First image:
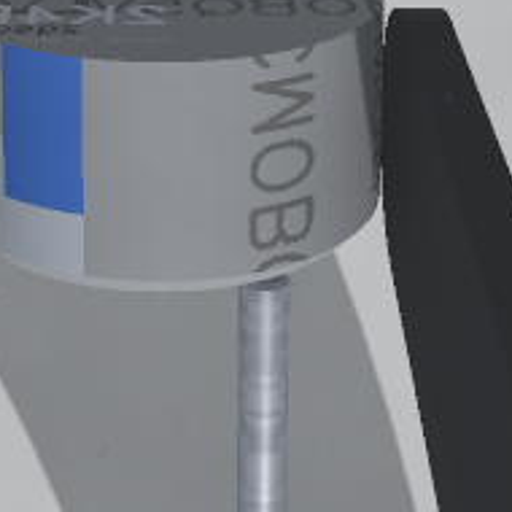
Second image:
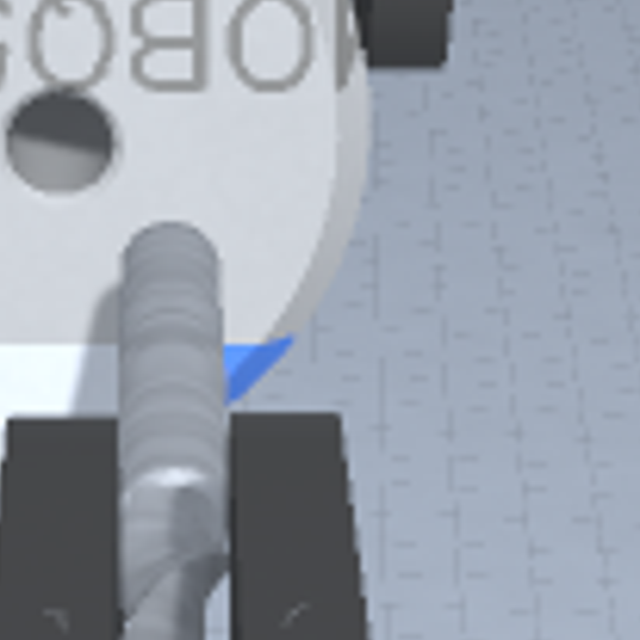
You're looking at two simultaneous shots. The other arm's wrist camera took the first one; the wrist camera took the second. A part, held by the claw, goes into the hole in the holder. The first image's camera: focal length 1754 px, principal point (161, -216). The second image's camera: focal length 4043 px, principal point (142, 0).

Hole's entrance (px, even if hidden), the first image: (207, 198)
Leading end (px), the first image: (264, 274)
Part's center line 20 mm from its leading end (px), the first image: (262, 474)
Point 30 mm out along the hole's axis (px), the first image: (206, 506)
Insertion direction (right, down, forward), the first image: [0.00, -0.98, -0.18]
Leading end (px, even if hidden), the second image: (169, 265)
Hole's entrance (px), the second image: (59, 146)
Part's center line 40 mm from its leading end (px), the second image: (175, 622)
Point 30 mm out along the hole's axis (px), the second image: (43, 366)
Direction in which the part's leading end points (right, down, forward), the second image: [0.00, -0.27, 0.96]
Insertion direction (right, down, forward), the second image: [0.00, -0.27, 0.96]
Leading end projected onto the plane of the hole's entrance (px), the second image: (169, 205)
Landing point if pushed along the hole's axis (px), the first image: (265, 184)
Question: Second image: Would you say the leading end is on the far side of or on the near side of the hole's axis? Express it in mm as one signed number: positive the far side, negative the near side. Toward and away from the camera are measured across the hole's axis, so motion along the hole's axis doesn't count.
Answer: 3
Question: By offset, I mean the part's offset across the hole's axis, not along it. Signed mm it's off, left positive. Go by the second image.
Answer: -5 mm
